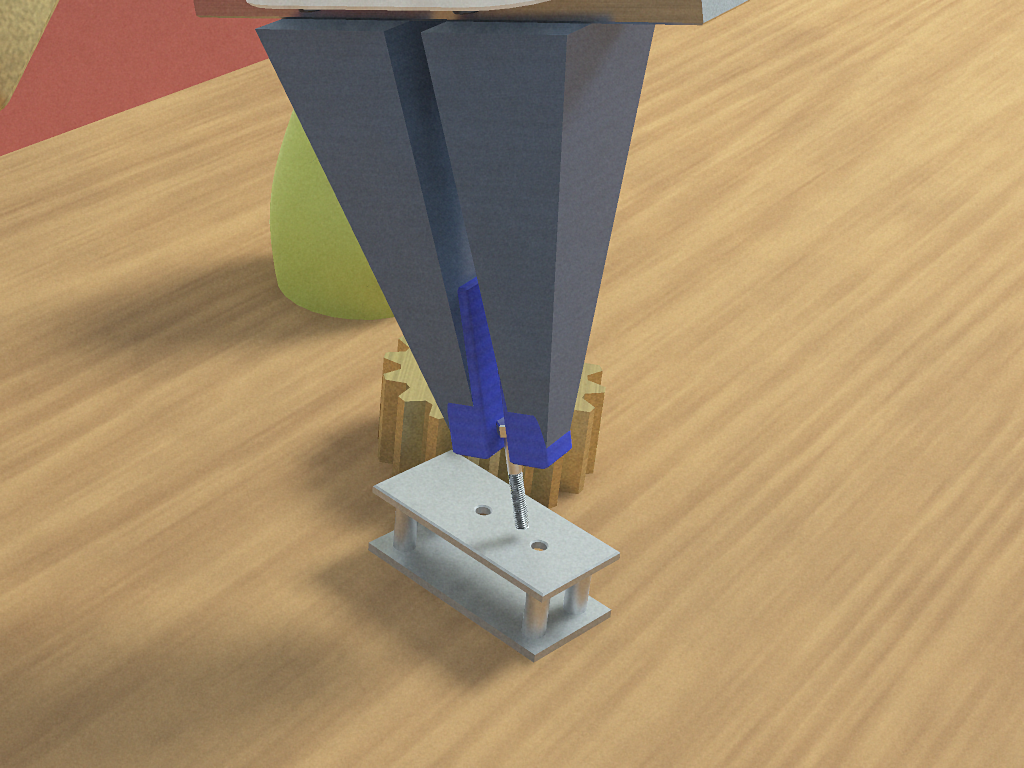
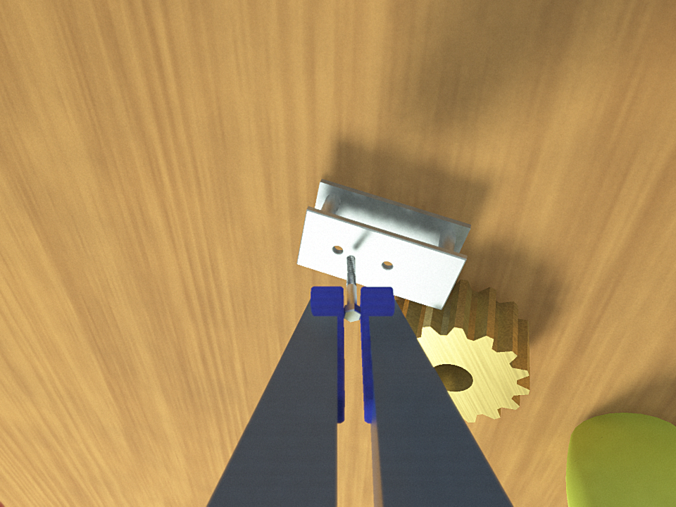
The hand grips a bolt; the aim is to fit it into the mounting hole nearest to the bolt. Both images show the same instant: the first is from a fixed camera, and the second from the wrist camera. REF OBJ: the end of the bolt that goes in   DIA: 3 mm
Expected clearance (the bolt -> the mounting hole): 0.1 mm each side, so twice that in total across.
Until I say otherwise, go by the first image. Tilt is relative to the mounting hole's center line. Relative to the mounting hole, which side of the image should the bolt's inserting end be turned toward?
Left
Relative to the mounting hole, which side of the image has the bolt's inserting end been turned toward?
Right
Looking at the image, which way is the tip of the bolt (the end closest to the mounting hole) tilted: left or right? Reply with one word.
right
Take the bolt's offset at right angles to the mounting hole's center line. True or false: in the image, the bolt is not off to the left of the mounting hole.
False
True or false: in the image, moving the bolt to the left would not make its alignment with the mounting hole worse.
False
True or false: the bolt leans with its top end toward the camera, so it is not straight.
False
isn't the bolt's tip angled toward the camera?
yes
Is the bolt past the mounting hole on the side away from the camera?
Yes
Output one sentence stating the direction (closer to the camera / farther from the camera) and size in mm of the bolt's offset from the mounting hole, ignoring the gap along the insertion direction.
The bolt is 2.7 mm farther from the camera.
